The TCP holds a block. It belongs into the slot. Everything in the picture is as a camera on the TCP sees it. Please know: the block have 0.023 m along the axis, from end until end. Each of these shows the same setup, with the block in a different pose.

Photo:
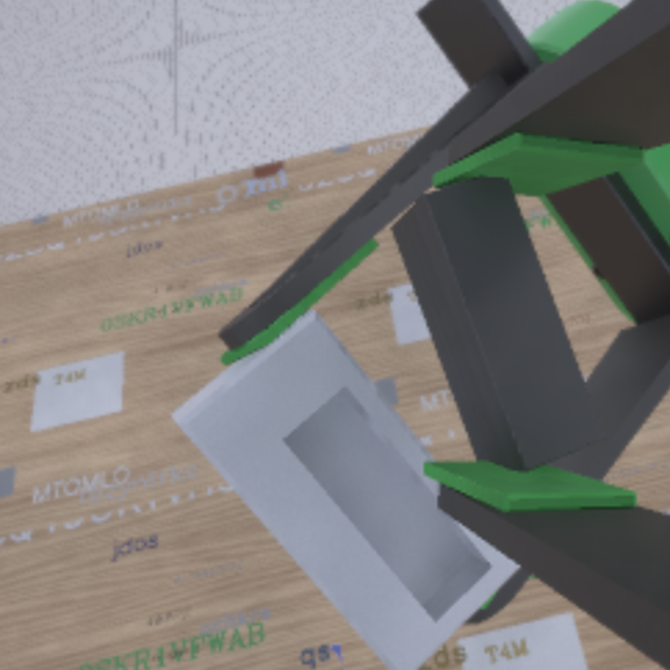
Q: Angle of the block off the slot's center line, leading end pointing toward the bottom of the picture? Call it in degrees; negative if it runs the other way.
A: 4
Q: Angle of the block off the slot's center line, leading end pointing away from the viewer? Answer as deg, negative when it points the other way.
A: 6
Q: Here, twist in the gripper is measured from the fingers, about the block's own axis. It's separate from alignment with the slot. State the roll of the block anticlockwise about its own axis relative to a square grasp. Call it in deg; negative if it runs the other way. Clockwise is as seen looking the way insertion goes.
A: 21
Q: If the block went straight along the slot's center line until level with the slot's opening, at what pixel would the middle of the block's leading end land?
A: [448, 333]
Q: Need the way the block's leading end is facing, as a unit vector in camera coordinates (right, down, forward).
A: [-0.26, 0.13, 0.96]

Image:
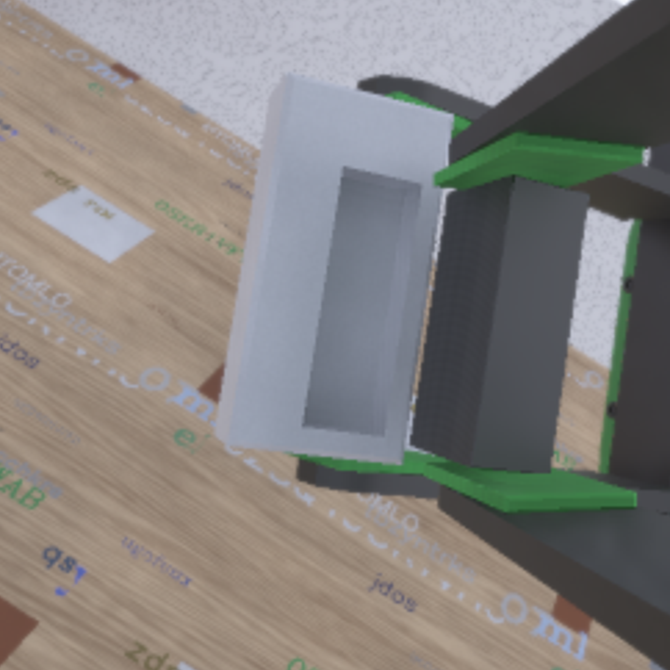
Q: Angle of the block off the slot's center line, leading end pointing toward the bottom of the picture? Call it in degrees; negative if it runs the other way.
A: -1
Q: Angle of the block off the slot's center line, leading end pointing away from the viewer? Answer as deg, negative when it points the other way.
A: -3
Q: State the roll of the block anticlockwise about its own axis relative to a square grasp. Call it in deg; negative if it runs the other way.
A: -7
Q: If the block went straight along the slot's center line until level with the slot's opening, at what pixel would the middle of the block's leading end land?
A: [455, 324]
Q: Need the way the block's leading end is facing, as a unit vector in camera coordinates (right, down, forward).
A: [-0.41, 0.00, 0.91]

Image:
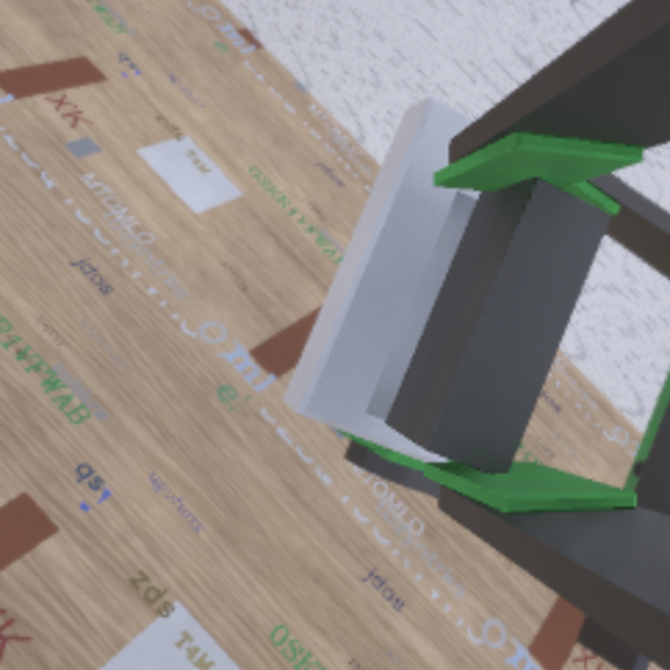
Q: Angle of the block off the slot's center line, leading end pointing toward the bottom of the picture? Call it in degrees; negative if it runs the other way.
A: 0
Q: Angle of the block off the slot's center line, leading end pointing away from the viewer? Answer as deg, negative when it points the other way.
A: 0
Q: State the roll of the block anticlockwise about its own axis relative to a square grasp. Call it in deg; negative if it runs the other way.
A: -20
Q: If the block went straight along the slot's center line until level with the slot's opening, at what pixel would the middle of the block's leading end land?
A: [445, 316]
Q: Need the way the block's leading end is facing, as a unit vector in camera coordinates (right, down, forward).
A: [-0.31, -0.05, 0.95]

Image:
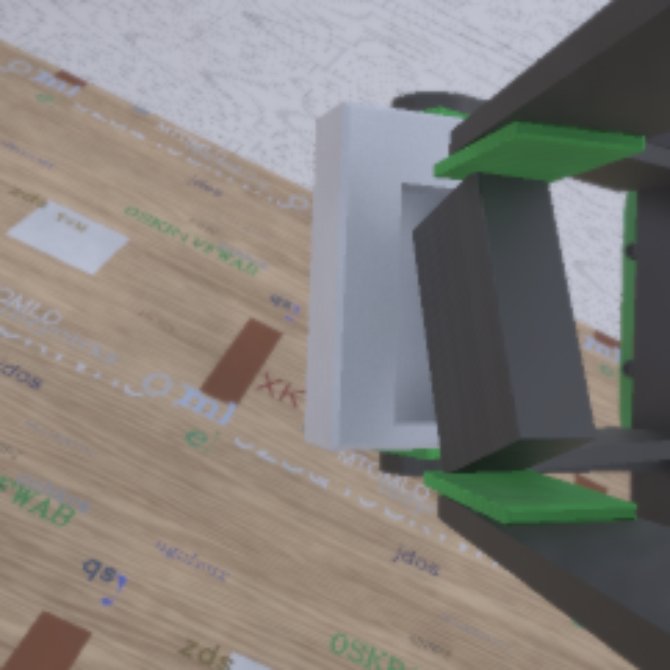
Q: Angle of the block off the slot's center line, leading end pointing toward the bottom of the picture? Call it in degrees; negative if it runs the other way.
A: 20
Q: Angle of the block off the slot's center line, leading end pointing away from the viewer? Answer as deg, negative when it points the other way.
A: -4
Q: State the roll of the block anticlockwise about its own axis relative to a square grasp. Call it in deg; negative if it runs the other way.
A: -1
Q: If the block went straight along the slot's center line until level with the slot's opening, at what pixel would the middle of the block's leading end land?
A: [430, 348]
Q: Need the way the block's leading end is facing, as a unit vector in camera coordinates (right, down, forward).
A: [-0.45, 0.37, 0.81]

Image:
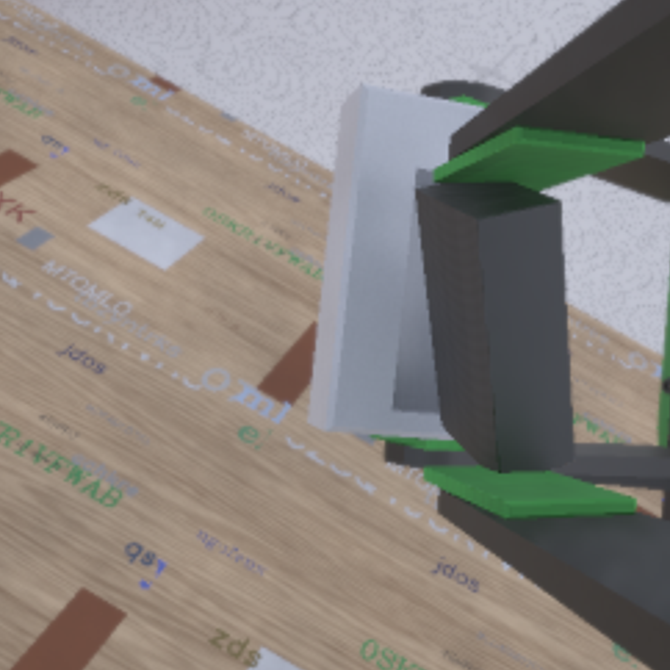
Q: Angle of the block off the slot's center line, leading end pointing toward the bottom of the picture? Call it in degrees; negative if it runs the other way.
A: -19
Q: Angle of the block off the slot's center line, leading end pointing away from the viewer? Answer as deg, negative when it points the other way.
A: -3
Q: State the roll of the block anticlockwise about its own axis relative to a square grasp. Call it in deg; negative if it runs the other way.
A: 17
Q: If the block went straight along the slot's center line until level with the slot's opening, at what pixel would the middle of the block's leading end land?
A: [444, 305]
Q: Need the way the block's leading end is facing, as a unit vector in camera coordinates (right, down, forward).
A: [-0.39, -0.30, 0.87]

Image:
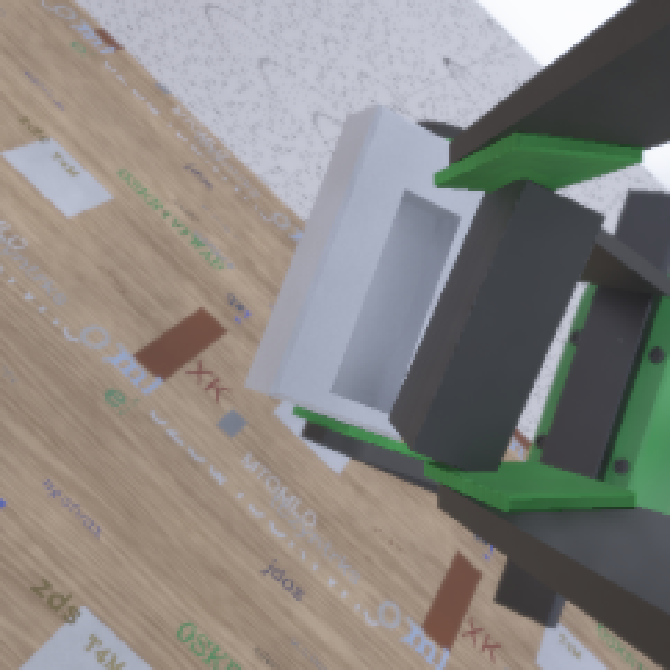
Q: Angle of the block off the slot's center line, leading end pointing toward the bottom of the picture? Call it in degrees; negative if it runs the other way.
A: -4
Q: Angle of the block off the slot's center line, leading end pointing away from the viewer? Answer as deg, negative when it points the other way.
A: 17
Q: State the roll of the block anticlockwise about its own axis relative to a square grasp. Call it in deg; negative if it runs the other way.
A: -20
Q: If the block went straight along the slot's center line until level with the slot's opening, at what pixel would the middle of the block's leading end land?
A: [391, 311]
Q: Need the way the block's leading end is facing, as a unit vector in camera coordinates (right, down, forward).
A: [-0.20, -0.08, 0.98]

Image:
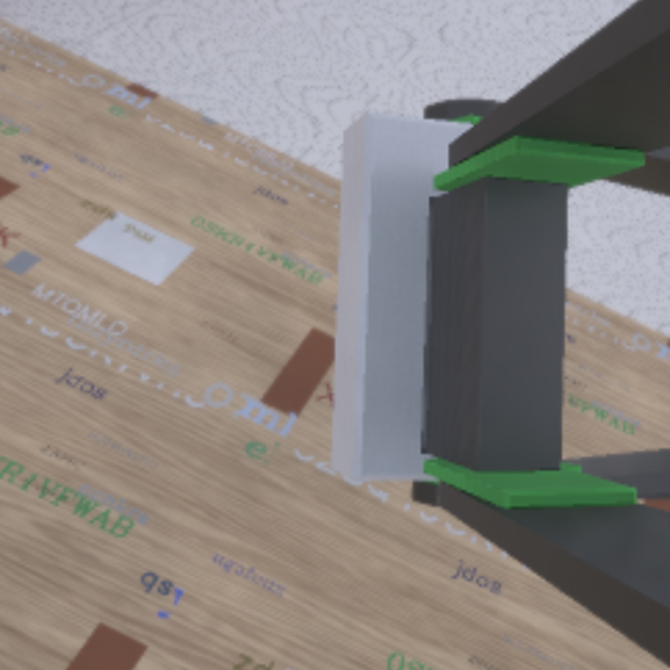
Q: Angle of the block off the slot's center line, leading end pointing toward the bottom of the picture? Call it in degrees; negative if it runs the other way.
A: 0
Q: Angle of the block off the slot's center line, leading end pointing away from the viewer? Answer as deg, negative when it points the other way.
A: 0
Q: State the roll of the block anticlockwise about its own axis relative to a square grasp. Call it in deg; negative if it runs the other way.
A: 0
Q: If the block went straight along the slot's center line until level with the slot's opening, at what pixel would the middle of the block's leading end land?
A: [464, 326]
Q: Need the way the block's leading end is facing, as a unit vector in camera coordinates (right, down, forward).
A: [-0.34, 0.03, 0.94]

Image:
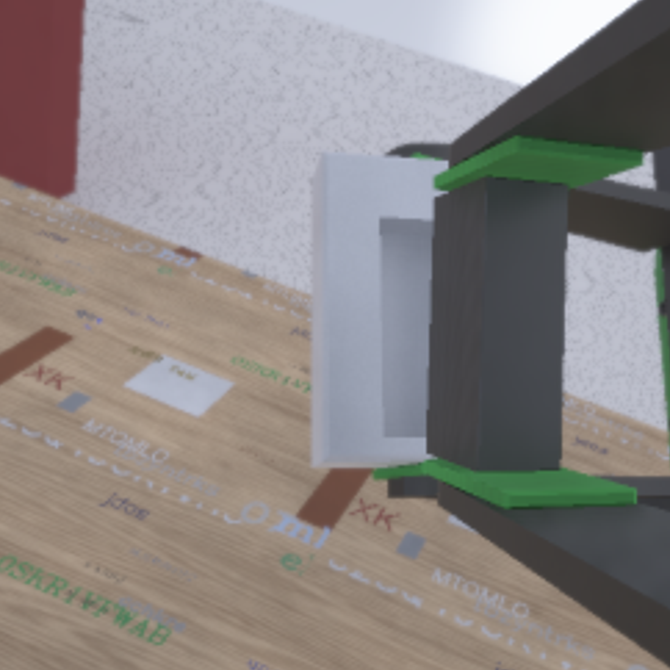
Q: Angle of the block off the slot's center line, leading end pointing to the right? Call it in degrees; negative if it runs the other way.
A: -5
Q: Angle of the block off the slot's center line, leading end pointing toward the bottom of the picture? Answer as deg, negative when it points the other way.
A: -12
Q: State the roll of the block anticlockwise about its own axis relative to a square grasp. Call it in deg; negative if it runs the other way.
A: 0
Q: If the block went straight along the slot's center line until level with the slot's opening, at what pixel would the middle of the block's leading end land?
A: [431, 352]
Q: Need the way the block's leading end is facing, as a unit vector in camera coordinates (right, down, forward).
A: [-0.34, 0.03, 0.94]
